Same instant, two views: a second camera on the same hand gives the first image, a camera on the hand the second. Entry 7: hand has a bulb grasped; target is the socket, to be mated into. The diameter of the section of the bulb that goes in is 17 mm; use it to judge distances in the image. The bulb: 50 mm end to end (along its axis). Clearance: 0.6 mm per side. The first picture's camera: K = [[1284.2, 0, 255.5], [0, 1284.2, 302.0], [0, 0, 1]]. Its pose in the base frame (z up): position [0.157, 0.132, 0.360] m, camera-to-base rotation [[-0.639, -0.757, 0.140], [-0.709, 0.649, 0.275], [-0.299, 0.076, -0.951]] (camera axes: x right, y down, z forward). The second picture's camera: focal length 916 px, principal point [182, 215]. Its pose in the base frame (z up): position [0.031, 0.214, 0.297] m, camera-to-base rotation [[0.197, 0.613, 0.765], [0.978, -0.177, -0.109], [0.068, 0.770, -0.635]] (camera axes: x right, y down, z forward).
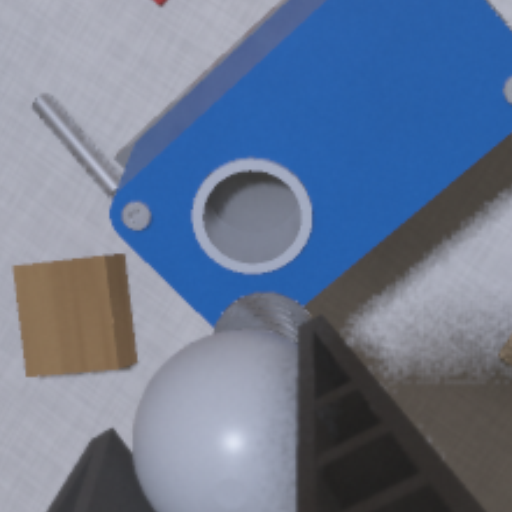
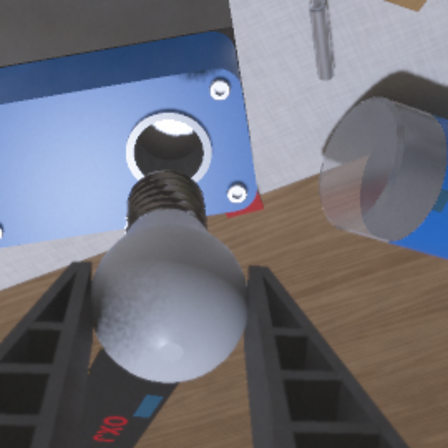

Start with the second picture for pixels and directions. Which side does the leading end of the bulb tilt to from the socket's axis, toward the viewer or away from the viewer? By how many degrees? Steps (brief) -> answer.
If it were straight, the bulb would be seen about 26° from end-on
It's seen about 30° from end-on
Its tail end leans 30 - 26 = 4° away from the viewer, so its leading end points toward the viewer
So: 4° toward
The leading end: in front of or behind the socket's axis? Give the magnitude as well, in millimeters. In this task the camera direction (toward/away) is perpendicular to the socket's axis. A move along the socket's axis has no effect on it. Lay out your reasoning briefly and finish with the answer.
The second picture: leading end at [165, 202], socket at [168, 153]
The first picture: leading end at [267, 339], socket at [252, 217]
Let g be the gap along the axis, d the offset away from the second picture's camera, and s the offset to the right in the second picture
s ≈ -0.2 mm
In the second picture it looks 10.6 mm out along the axis: 0.39 g + 0.92 d = 10.6
In the first picture it looks 18.8 mm out along the axis: 0.33 g - 0.78 d + 0.53 s = 18.8
Solving: g = 42.2 mm, d = -6.4 mm
So: 6.4 mm in front
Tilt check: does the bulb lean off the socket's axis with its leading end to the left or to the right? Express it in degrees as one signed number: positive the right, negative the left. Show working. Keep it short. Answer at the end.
Leading end at [165, 202]
30 mm back along its center line: [168, 284]
If it were straight, that would be at [162, 273]
The difference has a component of 6.8 px to the right
At about 5.39 px/mm, that's 6.8 / 5.39 = 1.3 mm
Its tail end leans asin(1.3 / 30) = 2° that way, so its leading end points to the left
So: -2
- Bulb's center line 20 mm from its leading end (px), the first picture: [254, 392]
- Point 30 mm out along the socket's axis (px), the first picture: [247, 278]
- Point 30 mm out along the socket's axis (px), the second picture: [166, 203]
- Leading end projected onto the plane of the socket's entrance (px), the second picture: [168, 130]
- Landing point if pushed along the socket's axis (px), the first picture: [269, 244]
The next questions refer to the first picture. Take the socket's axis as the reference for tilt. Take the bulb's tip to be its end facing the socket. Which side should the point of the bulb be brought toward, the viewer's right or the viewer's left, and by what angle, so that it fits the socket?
The viewer's left, 5°
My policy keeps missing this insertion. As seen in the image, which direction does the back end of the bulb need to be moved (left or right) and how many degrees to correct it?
Right, 5 degrees
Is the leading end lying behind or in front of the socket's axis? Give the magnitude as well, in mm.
5.2 mm behind
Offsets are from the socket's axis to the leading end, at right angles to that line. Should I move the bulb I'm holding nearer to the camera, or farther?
I should move it nearer.
